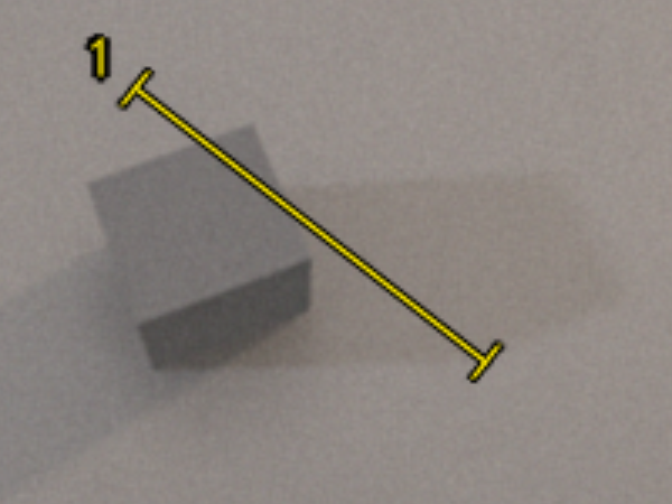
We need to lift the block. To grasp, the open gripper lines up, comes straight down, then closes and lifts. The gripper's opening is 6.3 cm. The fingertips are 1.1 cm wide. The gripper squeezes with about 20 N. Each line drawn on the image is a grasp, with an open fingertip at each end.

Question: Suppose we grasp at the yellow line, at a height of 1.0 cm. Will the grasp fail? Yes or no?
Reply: Yes
